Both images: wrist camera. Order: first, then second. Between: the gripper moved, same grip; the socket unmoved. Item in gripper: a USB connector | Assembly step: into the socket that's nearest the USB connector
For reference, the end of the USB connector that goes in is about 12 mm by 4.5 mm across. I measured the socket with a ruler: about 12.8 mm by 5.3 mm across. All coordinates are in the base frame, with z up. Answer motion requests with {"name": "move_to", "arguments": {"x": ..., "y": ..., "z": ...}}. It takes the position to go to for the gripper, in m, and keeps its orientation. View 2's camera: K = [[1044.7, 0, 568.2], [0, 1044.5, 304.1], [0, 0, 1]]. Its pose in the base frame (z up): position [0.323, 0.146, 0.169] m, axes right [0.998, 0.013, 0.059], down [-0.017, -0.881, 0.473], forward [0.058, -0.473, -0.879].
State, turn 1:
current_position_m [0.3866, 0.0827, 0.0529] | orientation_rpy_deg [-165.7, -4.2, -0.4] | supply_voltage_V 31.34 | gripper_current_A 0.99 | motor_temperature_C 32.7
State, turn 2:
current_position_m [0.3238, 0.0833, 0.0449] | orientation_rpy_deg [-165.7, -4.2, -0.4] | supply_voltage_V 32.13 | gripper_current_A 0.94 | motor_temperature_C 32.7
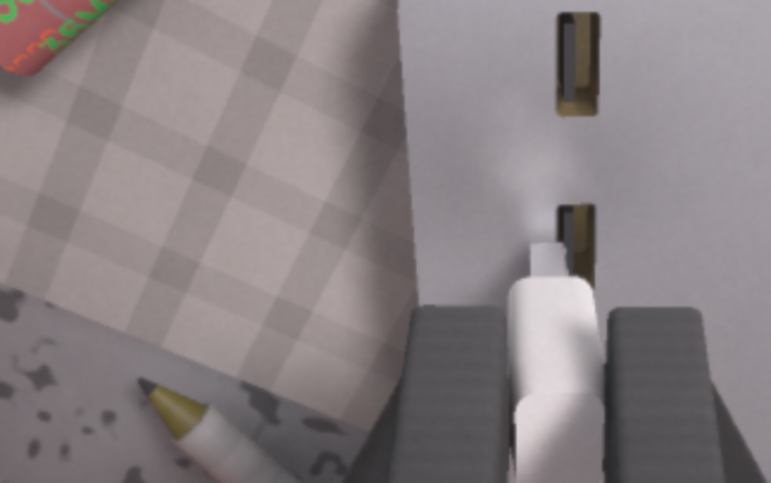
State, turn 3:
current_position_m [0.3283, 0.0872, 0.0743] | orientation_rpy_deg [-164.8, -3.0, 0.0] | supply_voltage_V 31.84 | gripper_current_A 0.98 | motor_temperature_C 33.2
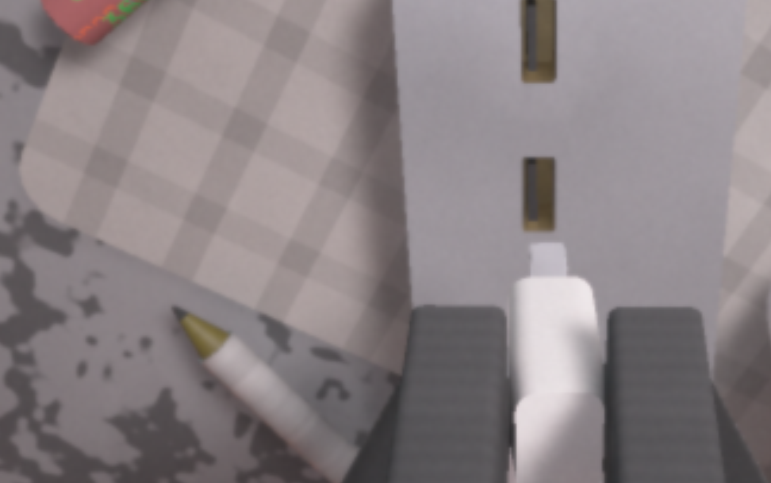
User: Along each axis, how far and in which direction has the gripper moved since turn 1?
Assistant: [-0.0583, 0.0045, 0.0214]
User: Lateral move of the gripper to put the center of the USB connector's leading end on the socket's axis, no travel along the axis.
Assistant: {"name": "move_to", "arguments": {"x": 0.3283, "y": 0.0872, "z": 0.0743}}
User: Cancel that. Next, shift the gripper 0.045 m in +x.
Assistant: {"name": "move_to", "arguments": {"x": 0.3733, "y": 0.0872, "z": 0.0743}}
